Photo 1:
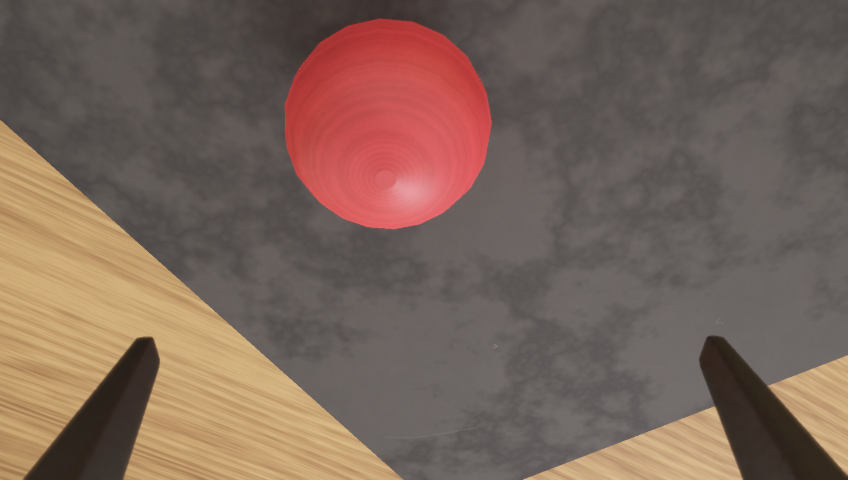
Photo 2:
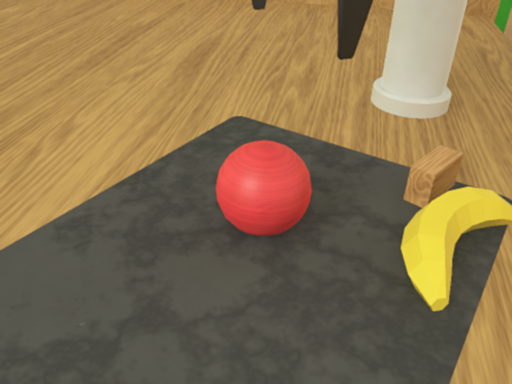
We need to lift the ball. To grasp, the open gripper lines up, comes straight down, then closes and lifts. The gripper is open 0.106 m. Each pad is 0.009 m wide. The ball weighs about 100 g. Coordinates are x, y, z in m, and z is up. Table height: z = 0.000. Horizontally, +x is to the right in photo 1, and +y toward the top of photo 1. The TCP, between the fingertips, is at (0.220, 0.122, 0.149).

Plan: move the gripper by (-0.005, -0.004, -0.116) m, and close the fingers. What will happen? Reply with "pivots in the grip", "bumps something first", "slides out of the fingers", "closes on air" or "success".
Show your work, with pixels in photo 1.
Open fingertips: (246, 103) and (565, 105)
Their height above the table: 0.032 m
Way in: clear.
The fingers overlap it by 0.036 m from their tips.
Width at the pads: 0.068 m
Once gripped, the pads press on it about 10° from head-on.
Weight: about 100 g
Center of mass: (388, 126), 0.007 m horizontally from the middle of where it's gripped
The pads can hold that.
Answer: success

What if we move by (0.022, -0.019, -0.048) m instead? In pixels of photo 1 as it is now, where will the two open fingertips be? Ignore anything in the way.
(309, 268) and (704, 268)

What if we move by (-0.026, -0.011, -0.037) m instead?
(106, 272) and (538, 273)
